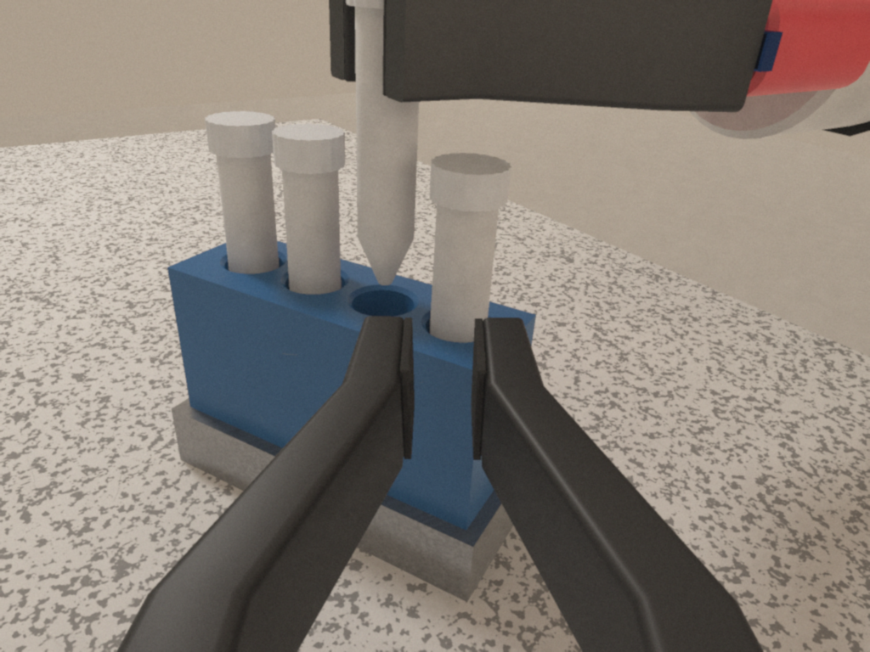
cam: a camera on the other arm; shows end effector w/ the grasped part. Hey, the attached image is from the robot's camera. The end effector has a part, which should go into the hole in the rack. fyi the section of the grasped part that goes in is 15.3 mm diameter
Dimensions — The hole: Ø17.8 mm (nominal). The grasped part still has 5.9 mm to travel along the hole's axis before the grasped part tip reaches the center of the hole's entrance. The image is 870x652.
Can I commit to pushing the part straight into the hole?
Yes. It's lined up and straight, so slide it straight in.
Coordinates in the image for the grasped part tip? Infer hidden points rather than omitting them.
(385, 282)
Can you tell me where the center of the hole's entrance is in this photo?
(383, 300)
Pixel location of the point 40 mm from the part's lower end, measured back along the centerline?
(387, 137)
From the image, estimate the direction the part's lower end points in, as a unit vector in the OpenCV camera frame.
[-0.05, 0.87, 0.49]
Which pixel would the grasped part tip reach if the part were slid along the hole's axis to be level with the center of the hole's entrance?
(384, 301)
